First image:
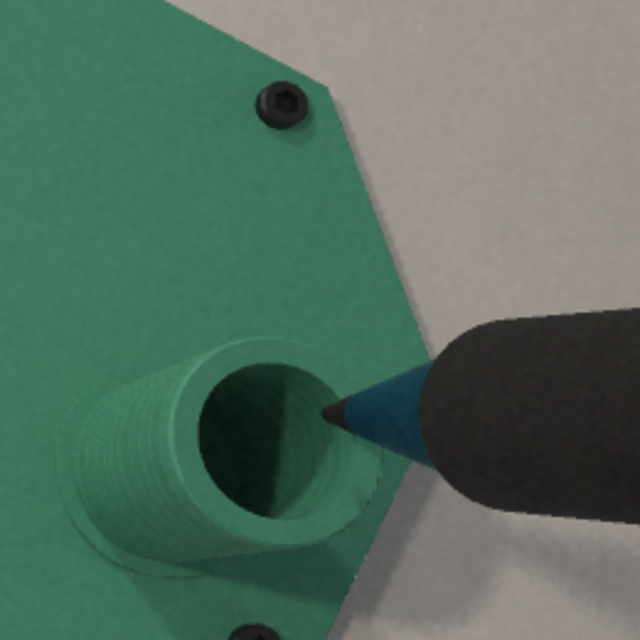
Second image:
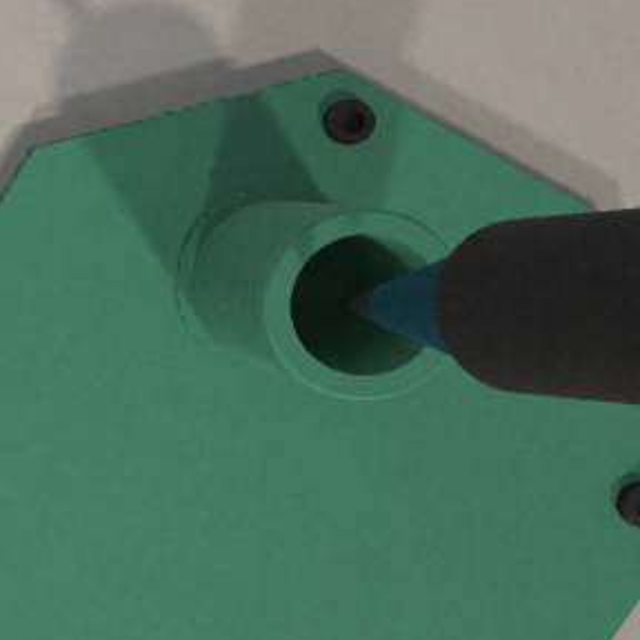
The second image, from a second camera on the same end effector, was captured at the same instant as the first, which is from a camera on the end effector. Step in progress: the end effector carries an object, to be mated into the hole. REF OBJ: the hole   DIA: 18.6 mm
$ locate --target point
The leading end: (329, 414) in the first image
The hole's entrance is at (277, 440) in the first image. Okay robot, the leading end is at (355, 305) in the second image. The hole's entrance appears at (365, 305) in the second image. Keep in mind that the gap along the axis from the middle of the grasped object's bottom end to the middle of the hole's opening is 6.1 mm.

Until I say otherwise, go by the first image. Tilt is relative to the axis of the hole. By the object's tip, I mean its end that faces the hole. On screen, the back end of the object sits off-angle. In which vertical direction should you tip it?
Up
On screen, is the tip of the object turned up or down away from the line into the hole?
up
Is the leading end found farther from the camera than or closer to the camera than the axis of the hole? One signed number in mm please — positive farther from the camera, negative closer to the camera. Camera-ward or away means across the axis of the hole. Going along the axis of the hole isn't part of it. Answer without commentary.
3.5
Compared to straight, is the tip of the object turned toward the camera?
No
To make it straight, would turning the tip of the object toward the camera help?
Yes
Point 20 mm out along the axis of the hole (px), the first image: (374, 415)
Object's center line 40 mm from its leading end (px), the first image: (575, 415)
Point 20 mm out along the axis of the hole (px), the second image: (440, 323)
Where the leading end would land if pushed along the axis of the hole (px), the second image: (335, 300)
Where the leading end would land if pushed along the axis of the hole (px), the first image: (301, 421)
